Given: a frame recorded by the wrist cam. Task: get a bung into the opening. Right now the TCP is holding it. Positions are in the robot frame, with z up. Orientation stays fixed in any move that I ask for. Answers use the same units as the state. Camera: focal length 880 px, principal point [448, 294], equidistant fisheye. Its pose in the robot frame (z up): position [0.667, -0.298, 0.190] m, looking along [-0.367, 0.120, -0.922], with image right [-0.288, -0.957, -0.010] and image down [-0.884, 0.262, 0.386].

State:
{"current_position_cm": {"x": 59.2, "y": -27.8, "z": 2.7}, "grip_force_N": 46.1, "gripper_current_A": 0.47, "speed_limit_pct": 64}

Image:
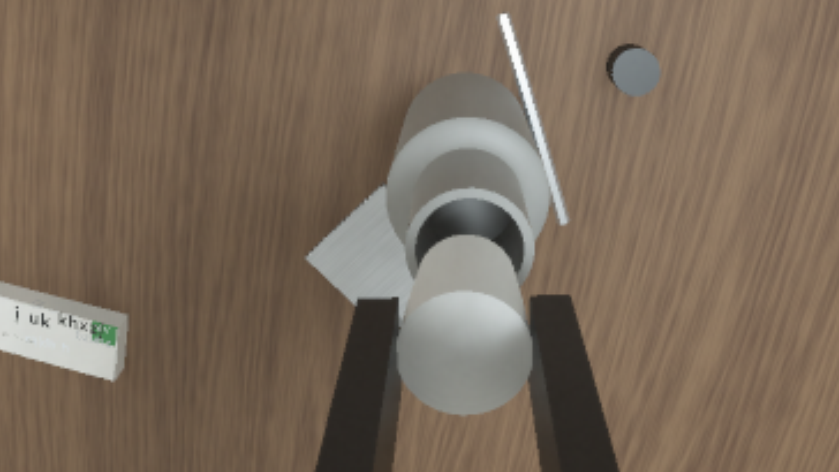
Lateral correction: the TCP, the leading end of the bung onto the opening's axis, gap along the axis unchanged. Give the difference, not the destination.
{"x": 0.6, "y": -0.3, "z": 0.0}
